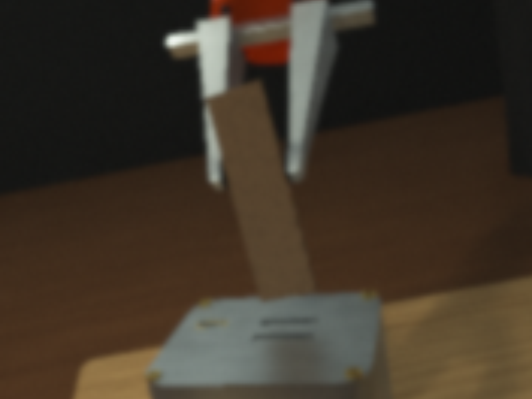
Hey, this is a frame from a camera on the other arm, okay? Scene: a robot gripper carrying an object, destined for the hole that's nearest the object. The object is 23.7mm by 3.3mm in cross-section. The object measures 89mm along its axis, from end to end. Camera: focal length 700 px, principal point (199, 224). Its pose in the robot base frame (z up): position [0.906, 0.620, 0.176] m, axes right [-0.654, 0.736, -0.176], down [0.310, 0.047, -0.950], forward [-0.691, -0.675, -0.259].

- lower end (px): (289, 296)
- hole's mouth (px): (289, 321)
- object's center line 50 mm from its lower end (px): (257, 180)
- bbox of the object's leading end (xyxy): [261, 290, 317, 302]
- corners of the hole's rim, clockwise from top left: (261, 320), (319, 317), (318, 322), (259, 324)
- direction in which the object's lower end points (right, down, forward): [0.27, 0.96, 0.10]
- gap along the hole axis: 9 mm
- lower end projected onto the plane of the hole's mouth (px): (292, 317)
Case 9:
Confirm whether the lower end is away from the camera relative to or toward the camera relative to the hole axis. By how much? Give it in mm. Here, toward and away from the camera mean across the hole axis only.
Unclear from this view: somewhere between 2 mm away and 15 mm away. I'd look again from closer, or from another side.
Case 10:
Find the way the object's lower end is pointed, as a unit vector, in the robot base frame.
[0.05, 0.18, -0.98]
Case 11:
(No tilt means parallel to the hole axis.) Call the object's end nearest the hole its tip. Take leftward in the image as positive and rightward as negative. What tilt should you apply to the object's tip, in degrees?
6°
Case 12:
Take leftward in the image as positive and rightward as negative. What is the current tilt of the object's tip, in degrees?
-6°
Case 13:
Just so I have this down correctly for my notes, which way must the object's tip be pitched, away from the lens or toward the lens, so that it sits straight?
Away
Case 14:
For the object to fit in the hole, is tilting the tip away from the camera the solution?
Yes
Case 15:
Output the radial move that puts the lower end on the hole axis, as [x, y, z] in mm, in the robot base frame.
[3.7, 1.1, 0.0]
